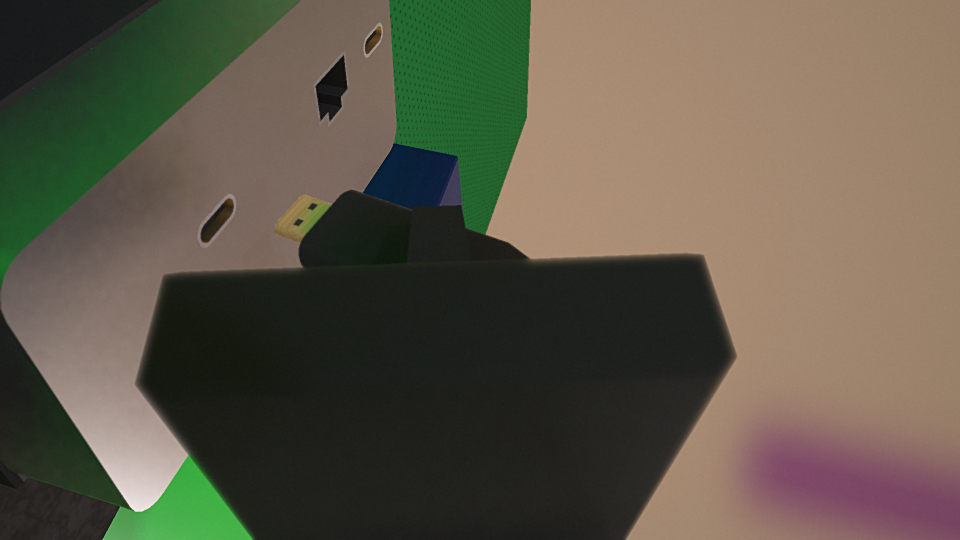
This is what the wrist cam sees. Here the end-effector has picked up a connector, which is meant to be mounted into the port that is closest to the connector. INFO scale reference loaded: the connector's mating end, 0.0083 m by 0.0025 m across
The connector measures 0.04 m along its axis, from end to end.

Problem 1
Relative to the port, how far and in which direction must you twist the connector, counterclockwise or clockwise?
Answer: Twist it 6.8° clockwise.

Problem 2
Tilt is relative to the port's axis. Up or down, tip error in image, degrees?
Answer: Up 6.5°

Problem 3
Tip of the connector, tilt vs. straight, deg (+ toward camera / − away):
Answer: -9.2°

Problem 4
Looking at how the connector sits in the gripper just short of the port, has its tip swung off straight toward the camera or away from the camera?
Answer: Its tip has swung 9.2° away from the camera.

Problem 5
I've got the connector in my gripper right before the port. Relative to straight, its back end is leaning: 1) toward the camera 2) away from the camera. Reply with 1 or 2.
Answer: 1

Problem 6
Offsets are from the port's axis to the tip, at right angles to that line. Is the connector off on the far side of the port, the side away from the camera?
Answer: Yes

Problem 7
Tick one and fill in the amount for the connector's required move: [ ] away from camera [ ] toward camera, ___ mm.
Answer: Toward camera, 4.4 mm

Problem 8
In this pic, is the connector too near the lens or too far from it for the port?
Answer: Too far

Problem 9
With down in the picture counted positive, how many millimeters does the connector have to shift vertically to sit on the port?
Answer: 3.4 mm

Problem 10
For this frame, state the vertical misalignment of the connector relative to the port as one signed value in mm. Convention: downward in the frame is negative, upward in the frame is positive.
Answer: +3.4 mm
